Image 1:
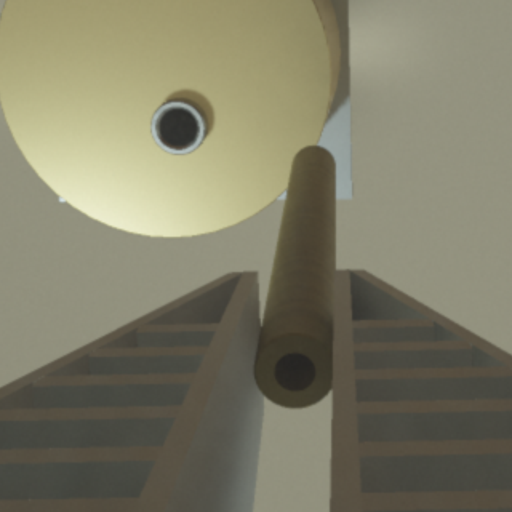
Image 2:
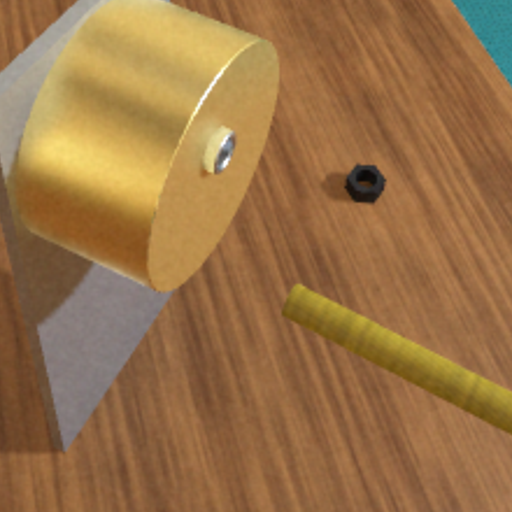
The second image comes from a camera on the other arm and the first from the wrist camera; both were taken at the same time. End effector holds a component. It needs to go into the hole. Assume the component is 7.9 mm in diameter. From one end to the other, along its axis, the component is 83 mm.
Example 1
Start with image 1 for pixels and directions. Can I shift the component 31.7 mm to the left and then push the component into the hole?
No. Tilt the component's back end 3 degrees to the left, pivoting on its tip. Then make that move, and guide it straight in.
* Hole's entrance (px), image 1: (177, 128)
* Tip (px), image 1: (313, 166)
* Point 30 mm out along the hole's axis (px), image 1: (143, 161)
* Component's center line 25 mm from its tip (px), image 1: (310, 205)
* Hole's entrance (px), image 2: (226, 153)
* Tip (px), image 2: (290, 299)
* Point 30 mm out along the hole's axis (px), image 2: (331, 197)
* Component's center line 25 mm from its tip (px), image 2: (389, 350)
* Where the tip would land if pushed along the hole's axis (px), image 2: (162, 241)
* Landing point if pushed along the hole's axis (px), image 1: (325, 128)
